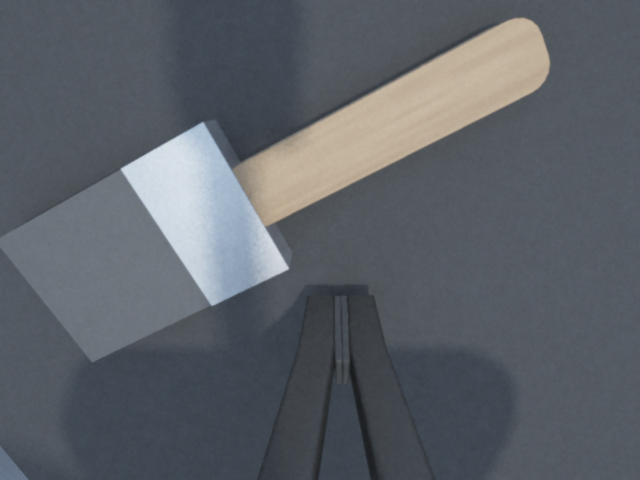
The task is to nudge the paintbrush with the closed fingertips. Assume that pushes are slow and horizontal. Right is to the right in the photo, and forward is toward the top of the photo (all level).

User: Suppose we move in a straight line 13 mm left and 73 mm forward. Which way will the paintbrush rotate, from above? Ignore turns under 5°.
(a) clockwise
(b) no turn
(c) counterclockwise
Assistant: c
